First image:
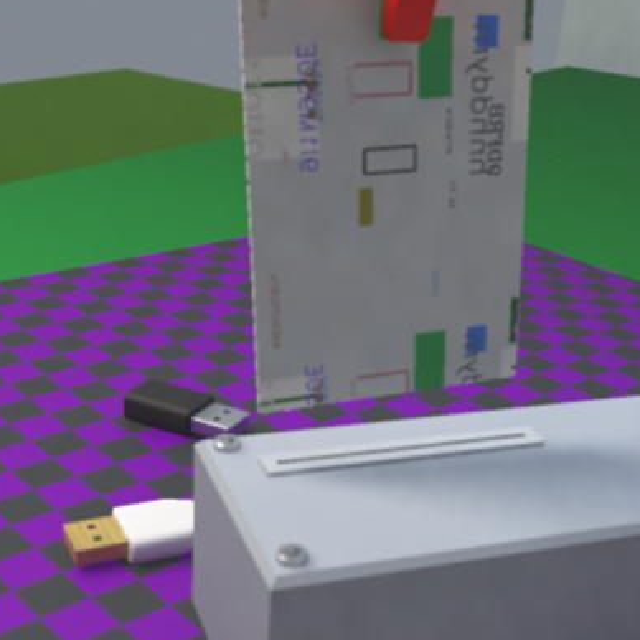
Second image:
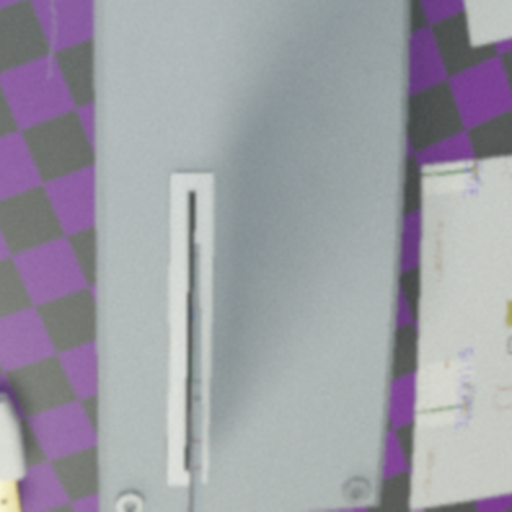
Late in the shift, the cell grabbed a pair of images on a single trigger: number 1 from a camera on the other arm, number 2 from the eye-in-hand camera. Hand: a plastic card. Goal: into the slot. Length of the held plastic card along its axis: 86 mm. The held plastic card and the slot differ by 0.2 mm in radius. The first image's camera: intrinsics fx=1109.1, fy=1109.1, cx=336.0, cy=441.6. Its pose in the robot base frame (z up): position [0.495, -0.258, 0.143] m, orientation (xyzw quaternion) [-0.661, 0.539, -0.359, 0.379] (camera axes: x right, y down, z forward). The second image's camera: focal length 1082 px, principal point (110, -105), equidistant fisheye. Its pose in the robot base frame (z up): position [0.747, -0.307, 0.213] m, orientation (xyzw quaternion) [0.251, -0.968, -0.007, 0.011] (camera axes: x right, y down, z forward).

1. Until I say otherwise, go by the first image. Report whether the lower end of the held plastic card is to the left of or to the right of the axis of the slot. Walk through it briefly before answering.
Tip at (391, 393), slot at (406, 448)
Gap along the axis ≈ 12.2 mm
Pushed straight in, it lands at (386, 449)
Its miss has a component of 20.0 px left
Scale that way ≈ 4.99 px/mm
Offset = 20.0 / 4.99 = 4.0 mm
Answer: left

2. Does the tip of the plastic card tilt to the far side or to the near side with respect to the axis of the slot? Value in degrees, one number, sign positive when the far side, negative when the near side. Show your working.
Tip at (391, 393)
50 mm back along its center line: (392, 130)
If it were straight, that would be at (417, 134)
The difference has a component of 3.3 px to the far side
At about 1.16 px/mm, that's 3.3 / 1.16 = 2.8 mm
Its tail end leans asin(2.8 / 50) = 3° that way, so its tip points to the near side
Answer: -3

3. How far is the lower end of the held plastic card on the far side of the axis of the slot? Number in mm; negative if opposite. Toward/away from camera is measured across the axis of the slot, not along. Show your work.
The first image: tip at (391, 393), slot at (406, 448)
The second image: tip at (193, 392), slot at (190, 338)
Let g be the gap along the axis, d the offset away from the first image's camera, and s the offset to the right in the first image
s ≈ -4.0 mm
In the first image it looks 10.2 mm out along the axis: 0.89 g + 0.45 d = 10.2
In the second image it looks -1.2 mm across the axis (right is positive): -0.8 d + 0.6 s = -1.2
Solving: g = 12.2 mm, d = -1.5 mm
Answer: -1.5

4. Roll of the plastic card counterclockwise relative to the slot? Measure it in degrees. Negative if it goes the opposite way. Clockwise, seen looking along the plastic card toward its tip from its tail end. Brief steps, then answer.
Across its tip, its midline runs from (265, 412) to (508, 376)
Matched to the slot, that would run from (265, 412) to (508, 376)
So it's rolled about 0°
Answer: 0
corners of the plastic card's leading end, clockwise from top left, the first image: (265, 411), (507, 375), (509, 377), (266, 413)
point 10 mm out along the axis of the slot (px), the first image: (411, 403)
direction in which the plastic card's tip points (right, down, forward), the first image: [0.02, 0.92, 0.40]
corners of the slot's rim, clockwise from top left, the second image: (187, 195), (196, 194), (191, 466), (183, 467)
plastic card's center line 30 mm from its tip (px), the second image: (193, 498)
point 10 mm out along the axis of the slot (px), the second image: (195, 363)
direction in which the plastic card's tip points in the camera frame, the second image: [0.07, -0.08, 0.99]
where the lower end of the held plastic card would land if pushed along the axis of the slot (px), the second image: (187, 360)

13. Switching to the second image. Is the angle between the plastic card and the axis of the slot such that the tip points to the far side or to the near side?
near side

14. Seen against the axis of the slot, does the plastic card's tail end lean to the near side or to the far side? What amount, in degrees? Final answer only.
far side, 2°
